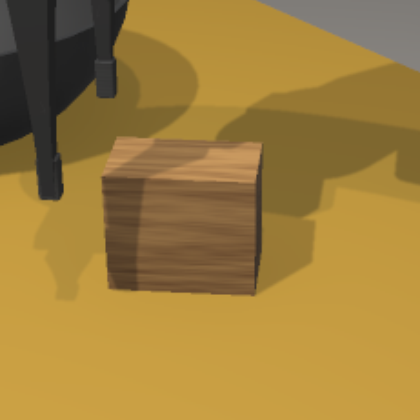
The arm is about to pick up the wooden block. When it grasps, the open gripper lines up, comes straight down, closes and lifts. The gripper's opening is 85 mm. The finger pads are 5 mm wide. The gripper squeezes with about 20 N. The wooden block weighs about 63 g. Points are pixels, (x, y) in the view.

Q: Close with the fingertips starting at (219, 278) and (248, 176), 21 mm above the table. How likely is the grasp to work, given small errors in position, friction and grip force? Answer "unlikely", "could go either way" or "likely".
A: likely
